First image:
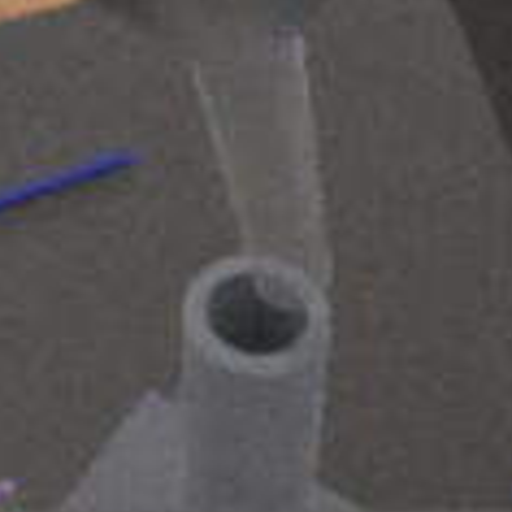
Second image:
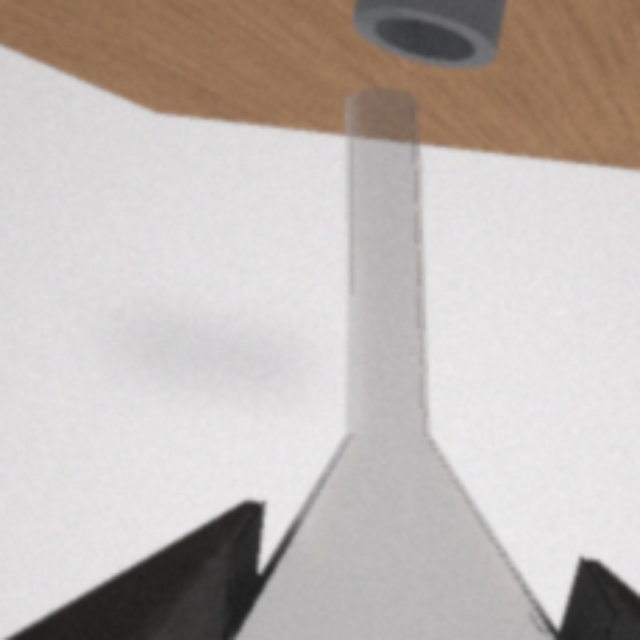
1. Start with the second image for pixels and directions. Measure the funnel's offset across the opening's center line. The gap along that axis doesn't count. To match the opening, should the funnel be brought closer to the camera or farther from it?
Farther
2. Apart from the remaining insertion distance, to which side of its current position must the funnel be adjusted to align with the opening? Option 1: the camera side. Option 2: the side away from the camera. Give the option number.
2
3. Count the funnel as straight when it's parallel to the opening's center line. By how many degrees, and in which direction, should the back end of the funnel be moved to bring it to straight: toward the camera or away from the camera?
9°, away from the camera
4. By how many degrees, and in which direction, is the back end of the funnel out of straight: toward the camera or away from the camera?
9°, toward the camera
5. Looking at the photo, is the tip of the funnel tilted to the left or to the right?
To the left.
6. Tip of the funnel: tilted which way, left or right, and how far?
11° to the left
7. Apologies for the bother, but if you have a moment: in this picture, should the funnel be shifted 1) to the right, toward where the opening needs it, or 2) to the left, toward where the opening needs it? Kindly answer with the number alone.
1
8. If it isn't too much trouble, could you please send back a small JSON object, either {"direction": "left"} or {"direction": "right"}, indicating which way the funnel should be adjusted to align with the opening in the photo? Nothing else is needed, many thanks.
{"direction": "right"}
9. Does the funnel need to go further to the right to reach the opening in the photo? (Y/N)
Y
